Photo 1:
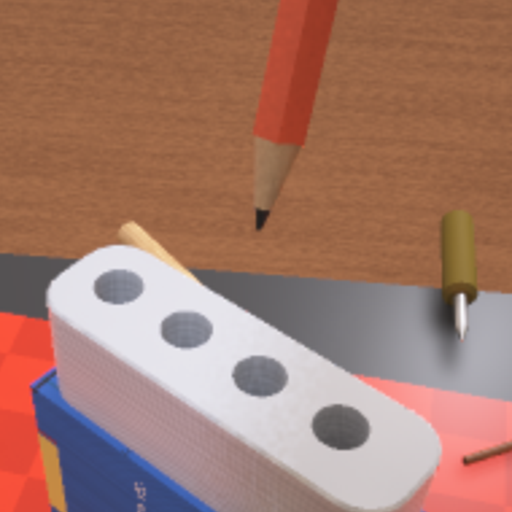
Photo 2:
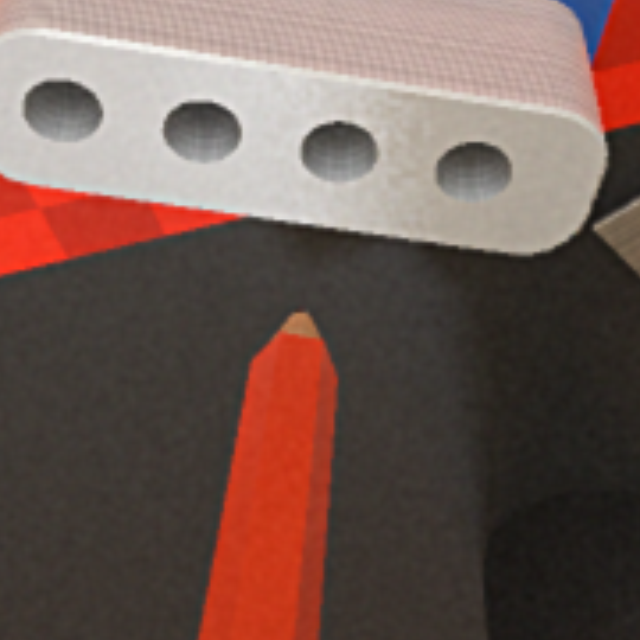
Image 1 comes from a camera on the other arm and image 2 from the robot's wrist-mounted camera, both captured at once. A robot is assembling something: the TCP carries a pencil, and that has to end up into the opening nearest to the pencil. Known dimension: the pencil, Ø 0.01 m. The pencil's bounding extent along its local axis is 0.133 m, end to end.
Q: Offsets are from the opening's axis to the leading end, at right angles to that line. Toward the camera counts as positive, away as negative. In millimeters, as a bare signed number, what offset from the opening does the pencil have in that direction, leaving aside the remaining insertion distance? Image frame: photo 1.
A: -4

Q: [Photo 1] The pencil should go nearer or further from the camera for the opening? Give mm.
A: Nearer, 4 mm.

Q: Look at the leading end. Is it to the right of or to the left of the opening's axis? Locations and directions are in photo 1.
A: Left

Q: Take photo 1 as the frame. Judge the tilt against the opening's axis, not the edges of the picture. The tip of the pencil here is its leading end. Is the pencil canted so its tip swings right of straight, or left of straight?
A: Left

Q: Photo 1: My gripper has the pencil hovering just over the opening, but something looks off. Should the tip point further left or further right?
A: Further right.

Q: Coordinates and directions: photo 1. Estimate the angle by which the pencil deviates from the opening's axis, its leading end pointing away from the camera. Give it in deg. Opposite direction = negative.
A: -19
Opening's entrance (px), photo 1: [260, 375]
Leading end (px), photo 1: [258, 229]
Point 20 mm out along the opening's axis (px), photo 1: [268, 302]
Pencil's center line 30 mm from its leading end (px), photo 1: [298, 52]
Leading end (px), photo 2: [302, 309]
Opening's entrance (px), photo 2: [339, 152]
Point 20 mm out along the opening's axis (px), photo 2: [337, 248]
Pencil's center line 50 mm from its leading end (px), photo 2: [273, 529]
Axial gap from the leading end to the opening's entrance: 34 mm
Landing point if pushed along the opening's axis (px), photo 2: [308, 140]
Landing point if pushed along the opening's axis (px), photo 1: [246, 360]
